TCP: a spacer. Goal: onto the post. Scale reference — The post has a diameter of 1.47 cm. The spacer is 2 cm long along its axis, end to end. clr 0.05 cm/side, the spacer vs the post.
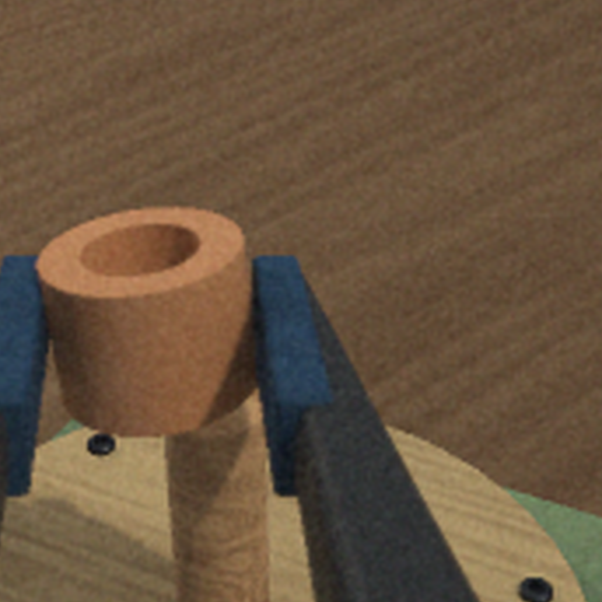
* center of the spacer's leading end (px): [160, 384]
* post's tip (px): [213, 406]
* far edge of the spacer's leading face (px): [159, 337]
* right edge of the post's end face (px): [264, 403]
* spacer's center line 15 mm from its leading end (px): [145, 284]
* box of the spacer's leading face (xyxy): [62, 336, 259, 439]
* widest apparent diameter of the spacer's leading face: 199 px
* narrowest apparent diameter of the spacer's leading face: 99 px
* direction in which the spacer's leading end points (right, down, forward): [0.14, 0.91, 0.39]
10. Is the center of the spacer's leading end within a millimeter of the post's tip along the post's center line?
no
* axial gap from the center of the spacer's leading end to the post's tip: 10.4 mm
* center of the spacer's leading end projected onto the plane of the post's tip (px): [164, 446]
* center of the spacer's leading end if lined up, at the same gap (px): [210, 345]
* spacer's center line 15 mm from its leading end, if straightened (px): [153, 289]
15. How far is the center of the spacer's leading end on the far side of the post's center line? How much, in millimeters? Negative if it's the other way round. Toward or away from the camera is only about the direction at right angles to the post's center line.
-8.4
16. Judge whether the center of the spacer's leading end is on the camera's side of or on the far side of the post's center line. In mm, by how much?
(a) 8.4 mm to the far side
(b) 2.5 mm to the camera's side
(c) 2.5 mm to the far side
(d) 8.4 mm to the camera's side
d
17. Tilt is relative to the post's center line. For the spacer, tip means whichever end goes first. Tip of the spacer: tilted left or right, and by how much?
Right by 4°
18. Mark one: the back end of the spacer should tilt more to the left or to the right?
right
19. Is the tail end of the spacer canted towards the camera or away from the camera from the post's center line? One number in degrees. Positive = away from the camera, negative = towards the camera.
6
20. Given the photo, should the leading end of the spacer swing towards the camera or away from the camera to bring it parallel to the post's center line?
away
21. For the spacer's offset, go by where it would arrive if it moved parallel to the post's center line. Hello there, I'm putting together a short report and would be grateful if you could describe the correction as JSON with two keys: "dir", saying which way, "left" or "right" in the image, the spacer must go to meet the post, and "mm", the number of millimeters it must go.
{"dir": "right", "mm": 7.1}
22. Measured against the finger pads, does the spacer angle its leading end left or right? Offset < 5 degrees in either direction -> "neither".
right
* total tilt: 7 degrees
